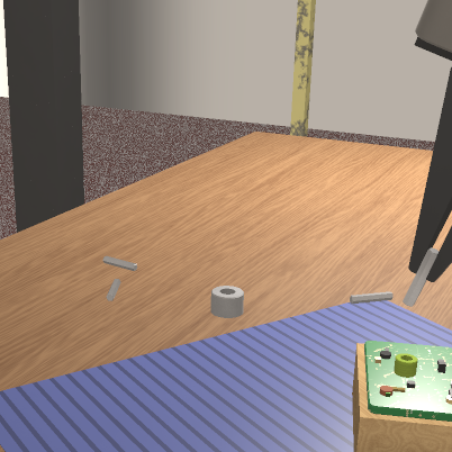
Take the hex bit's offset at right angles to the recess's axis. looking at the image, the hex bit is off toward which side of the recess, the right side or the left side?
the left side
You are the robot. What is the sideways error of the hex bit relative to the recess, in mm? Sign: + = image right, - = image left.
-3 mm
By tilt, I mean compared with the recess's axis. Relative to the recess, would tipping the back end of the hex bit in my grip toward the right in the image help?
No
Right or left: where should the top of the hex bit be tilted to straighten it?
left
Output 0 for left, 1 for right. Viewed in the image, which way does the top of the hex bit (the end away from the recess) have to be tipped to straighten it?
0
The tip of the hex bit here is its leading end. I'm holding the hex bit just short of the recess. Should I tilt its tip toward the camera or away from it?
Toward the camera.
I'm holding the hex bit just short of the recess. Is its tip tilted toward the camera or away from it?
Away from the camera.
